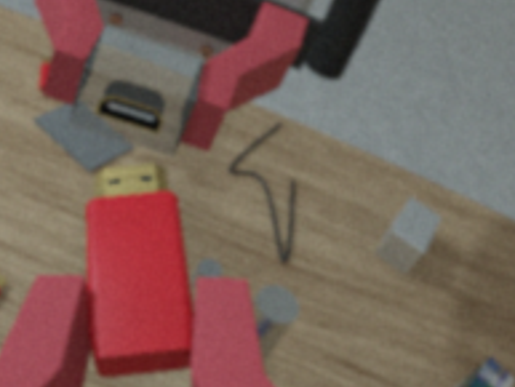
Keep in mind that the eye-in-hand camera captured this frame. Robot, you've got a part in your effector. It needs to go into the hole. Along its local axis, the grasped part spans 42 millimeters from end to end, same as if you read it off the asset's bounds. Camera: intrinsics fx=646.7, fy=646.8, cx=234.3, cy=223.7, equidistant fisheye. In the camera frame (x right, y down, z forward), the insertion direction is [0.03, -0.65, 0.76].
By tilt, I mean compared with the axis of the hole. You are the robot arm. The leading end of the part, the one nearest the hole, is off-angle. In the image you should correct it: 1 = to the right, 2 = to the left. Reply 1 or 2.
1
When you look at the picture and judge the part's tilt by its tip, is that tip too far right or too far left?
The tip is too far left.
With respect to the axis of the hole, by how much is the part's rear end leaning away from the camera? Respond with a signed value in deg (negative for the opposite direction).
4
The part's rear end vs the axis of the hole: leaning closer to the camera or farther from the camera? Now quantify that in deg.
farther, 4°
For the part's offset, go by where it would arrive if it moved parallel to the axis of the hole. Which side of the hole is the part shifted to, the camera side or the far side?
The camera side, 3.5 mm.
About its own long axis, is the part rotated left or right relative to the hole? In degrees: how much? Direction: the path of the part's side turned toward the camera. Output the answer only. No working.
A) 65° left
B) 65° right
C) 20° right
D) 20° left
D
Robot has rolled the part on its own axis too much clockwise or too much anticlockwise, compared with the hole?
anticlockwise
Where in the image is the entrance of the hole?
[130, 113]
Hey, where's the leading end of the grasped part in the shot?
[130, 173]
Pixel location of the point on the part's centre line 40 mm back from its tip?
[144, 350]
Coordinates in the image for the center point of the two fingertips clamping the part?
[143, 307]
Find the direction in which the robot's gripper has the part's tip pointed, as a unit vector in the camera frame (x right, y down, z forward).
[-0.16, -0.74, 0.66]
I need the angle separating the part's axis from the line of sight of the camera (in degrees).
43°
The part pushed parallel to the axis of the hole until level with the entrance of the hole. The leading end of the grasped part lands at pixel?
[148, 105]
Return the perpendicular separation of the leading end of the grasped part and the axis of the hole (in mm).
5.0 mm
